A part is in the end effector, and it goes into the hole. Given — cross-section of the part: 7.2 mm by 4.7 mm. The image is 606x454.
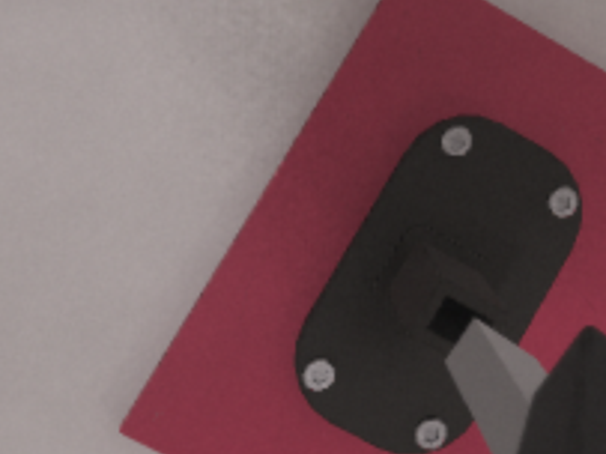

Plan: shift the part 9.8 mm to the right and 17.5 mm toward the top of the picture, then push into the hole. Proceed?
Not yet. That move goes the wrong way. Turn the part 4.6° anticlockwise, as seen from its back end. Shift the part 9.8 mm to the right and 17.5 mm toward the bottom of the picture. Then slide it straight in.
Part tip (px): (491, 360)
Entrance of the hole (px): (460, 325)
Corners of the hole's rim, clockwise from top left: (446, 295), (493, 321), (474, 354), (427, 329)
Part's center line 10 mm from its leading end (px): (509, 389)
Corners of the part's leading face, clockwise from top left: (474, 317), (536, 359), (507, 403), (444, 361)
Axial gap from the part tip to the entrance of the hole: 81.9 mm
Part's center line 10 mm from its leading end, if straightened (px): (510, 390)
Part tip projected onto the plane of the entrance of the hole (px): (389, 199)
